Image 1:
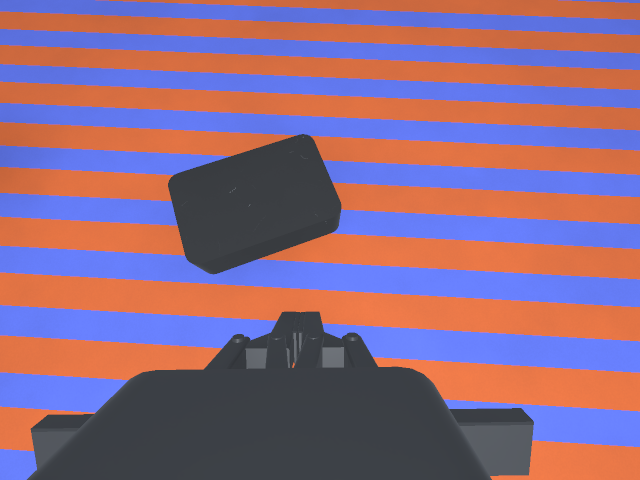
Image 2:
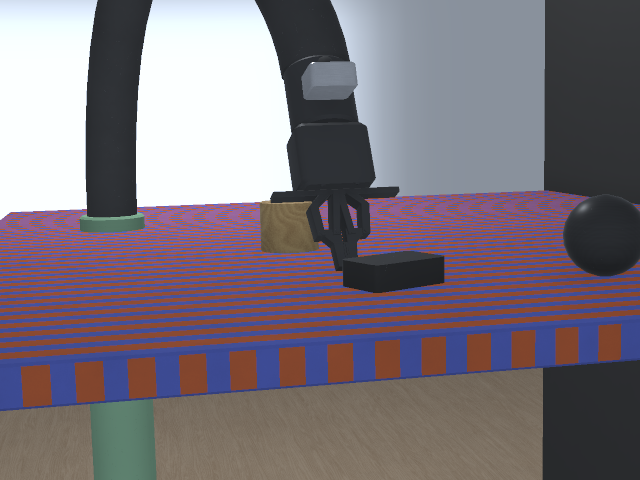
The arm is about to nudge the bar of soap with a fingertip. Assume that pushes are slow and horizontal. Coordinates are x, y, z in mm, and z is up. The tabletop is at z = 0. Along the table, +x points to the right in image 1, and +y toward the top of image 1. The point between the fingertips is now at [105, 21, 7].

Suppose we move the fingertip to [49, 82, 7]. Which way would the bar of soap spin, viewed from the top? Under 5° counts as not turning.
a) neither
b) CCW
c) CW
c

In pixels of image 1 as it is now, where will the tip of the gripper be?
[202, 213]
